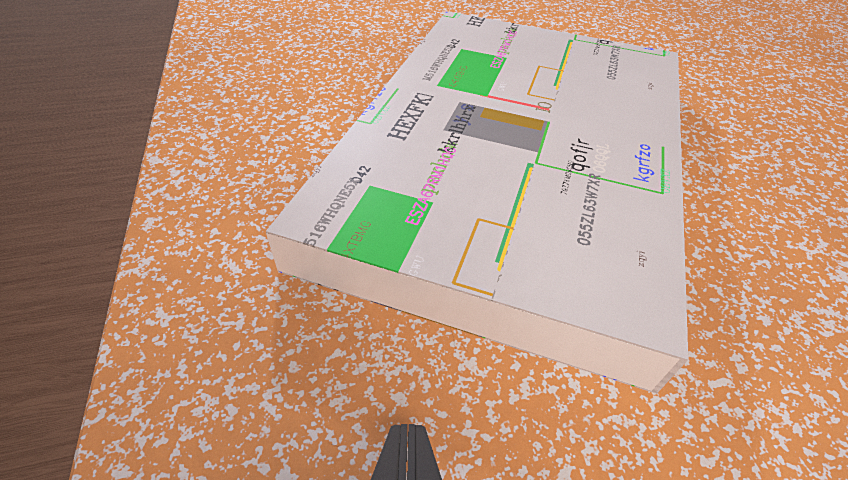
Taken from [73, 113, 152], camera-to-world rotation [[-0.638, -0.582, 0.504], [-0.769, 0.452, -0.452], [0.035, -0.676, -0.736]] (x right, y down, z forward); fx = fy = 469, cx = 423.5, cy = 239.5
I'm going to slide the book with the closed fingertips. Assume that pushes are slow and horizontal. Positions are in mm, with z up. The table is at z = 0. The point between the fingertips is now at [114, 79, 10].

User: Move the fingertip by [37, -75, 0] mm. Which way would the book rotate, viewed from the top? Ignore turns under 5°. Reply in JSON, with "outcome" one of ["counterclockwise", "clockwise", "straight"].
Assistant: {"outcome": "straight"}

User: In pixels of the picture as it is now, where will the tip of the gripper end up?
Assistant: [495, 244]
